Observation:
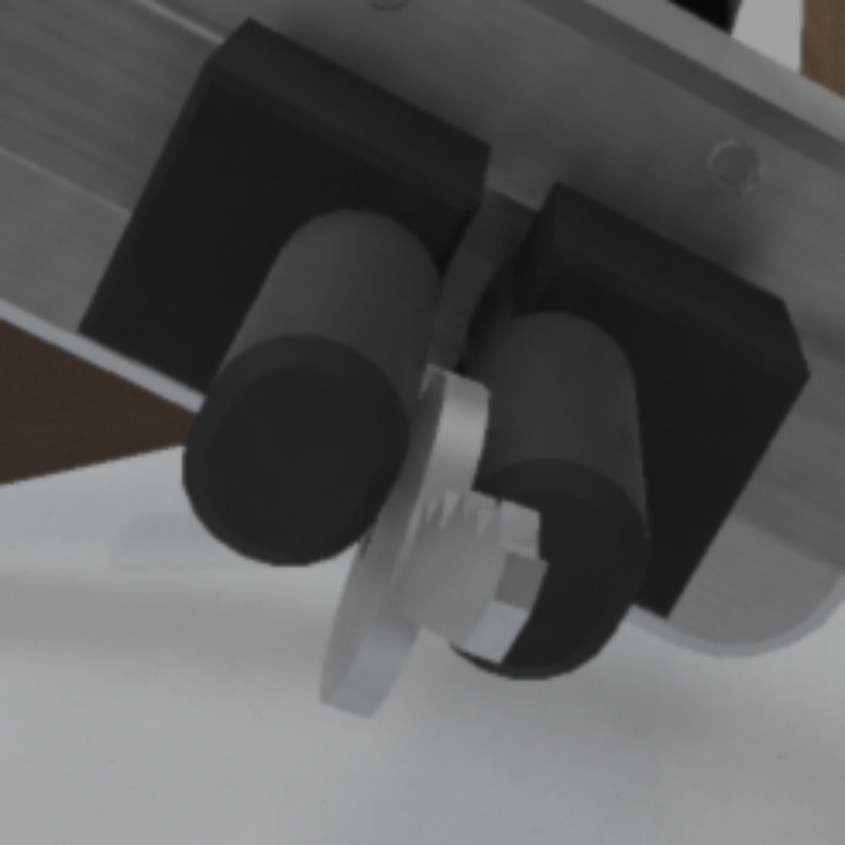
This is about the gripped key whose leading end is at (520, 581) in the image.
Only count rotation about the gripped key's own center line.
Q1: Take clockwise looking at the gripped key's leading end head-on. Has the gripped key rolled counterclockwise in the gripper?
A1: Yes
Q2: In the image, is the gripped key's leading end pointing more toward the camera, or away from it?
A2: Toward
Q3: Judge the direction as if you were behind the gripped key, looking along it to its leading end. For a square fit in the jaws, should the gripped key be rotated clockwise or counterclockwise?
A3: Counterclockwise
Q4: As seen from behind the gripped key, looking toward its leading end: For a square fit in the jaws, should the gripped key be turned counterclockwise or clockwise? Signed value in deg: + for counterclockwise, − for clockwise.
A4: 6
